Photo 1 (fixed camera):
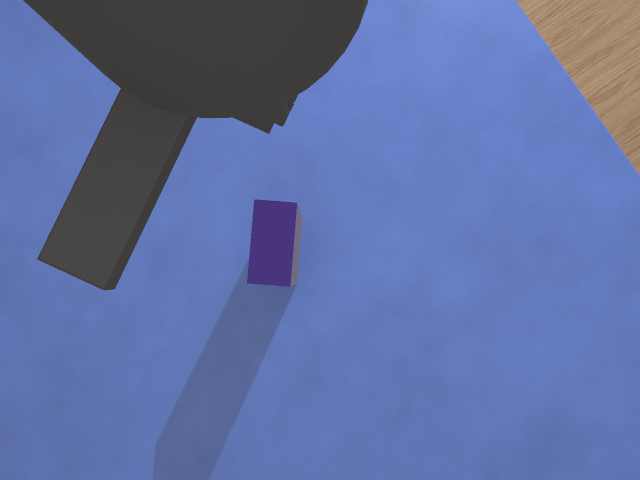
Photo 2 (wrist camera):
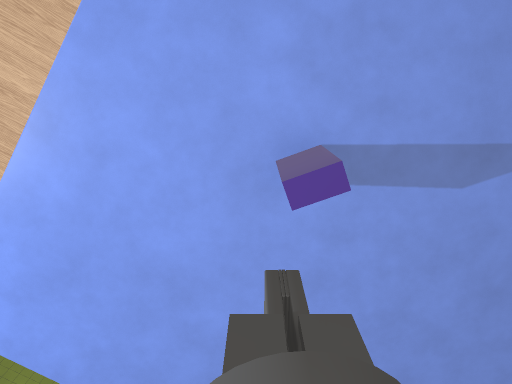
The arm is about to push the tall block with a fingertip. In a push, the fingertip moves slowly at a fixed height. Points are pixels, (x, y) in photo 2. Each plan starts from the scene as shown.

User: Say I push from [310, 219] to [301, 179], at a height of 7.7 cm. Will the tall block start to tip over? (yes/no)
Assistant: yes

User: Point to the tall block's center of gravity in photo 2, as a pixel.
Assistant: [308, 173]

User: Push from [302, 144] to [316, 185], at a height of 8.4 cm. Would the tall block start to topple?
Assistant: Yes.
